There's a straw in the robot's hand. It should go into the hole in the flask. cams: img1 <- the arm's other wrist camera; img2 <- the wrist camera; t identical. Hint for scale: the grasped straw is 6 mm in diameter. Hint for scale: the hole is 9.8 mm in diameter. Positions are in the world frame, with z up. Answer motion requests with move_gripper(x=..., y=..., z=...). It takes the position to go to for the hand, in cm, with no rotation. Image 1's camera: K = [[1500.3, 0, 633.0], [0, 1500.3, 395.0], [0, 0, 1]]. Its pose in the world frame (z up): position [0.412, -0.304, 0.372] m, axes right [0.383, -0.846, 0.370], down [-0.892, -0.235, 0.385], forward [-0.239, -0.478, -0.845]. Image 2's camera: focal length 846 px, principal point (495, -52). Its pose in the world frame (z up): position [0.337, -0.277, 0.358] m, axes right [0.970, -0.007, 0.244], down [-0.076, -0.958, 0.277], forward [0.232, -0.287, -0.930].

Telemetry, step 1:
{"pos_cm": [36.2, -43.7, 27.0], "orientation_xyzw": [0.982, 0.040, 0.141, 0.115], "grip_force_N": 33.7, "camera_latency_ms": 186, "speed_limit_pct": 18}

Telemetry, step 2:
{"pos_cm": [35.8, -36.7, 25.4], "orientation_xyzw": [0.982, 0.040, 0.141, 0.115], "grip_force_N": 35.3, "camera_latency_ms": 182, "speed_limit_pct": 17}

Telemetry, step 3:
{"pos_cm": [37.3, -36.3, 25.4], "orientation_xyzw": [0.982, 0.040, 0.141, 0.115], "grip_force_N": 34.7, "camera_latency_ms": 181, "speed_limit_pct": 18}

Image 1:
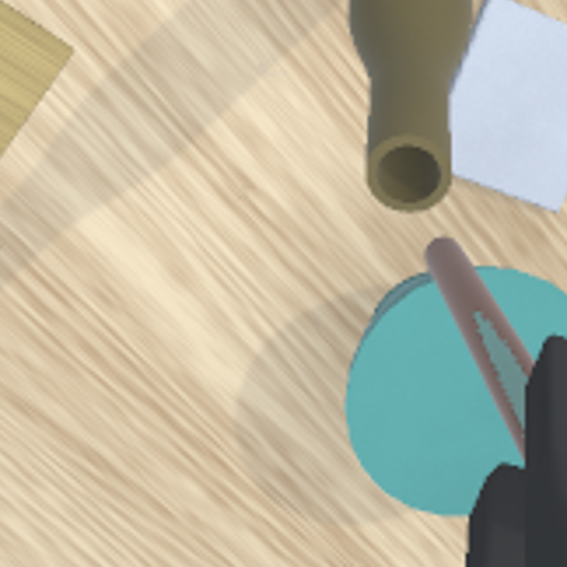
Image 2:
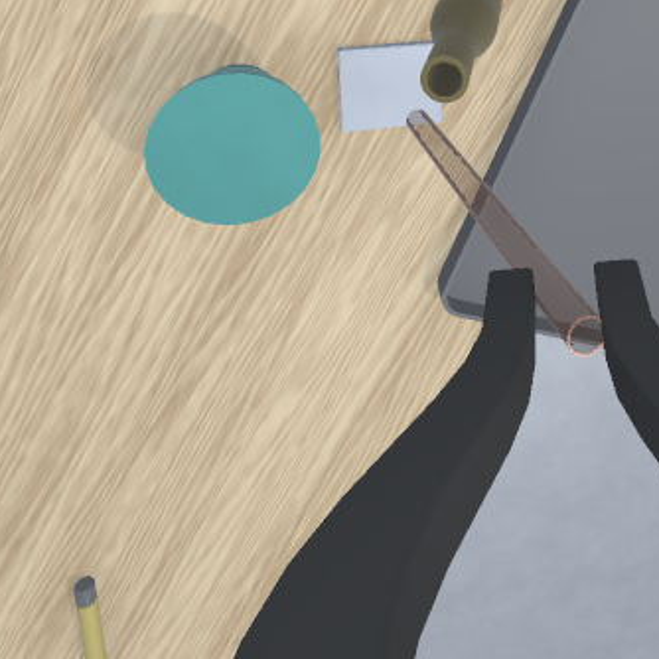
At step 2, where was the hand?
[35.8, -36.7, 25.4]
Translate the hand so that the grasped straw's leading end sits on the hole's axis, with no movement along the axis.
move_gripper(x=38.0, y=-35.4, z=25.5)
